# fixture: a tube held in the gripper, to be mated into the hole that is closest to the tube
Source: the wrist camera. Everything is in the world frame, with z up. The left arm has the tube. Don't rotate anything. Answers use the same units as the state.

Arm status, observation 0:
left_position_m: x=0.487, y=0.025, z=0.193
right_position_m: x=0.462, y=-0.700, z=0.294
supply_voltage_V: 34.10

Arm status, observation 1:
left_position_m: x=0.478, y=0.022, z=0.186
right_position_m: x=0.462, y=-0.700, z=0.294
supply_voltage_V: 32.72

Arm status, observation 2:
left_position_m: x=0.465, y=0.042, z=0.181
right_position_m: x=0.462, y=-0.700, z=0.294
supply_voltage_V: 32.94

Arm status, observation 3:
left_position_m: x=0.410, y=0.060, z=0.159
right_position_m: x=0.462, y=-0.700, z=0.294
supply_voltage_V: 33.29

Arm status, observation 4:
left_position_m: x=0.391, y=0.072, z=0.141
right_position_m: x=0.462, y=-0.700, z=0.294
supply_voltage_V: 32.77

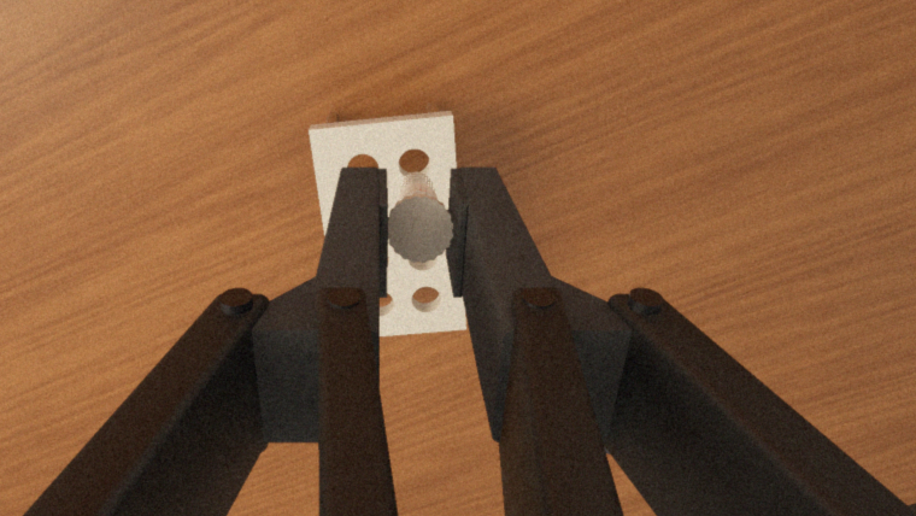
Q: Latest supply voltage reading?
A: 32.77 V
